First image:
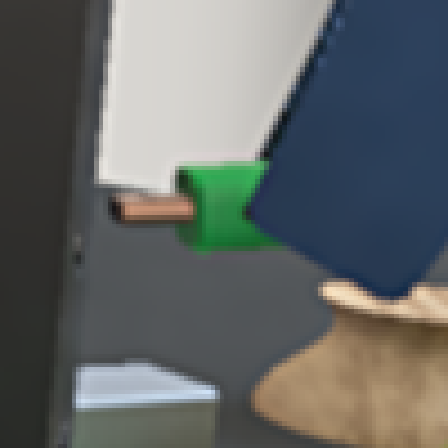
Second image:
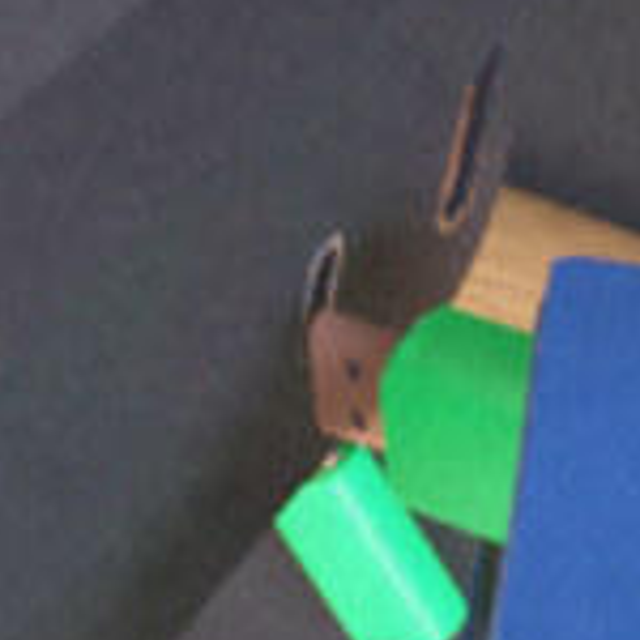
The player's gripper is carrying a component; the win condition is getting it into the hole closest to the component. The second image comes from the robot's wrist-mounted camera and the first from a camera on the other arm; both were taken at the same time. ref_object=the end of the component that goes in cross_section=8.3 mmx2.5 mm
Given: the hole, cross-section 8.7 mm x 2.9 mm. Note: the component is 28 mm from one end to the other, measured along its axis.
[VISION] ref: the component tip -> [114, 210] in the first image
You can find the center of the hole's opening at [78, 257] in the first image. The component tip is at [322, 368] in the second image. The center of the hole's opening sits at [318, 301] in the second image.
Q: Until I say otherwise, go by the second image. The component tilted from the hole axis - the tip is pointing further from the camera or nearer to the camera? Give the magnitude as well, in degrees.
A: Further, 15°

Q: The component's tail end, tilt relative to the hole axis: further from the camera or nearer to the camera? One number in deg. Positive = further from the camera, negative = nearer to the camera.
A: -15

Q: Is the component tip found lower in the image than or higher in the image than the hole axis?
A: Lower

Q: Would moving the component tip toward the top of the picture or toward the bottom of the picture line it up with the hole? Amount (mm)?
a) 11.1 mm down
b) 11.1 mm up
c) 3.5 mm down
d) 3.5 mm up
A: d

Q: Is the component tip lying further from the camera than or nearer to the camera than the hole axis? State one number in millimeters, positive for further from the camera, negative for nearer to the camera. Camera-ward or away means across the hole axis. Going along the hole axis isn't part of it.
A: -3.5

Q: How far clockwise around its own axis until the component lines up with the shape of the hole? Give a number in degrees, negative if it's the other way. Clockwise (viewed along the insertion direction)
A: 0

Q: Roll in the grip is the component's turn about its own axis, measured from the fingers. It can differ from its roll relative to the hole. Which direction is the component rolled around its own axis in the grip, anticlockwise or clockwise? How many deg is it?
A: Anticlockwise, 1°
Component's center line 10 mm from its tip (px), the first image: [214, 206]
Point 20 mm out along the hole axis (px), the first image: [280, 278]
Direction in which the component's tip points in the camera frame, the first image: [-0.96, 0.05, -0.28]
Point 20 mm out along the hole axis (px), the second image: [612, 441]
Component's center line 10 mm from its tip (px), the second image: [464, 419]
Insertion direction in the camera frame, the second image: [-0.89, -0.41, 0.17]
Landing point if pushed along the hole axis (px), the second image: [277, 346]
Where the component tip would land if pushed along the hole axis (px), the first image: [83, 207]
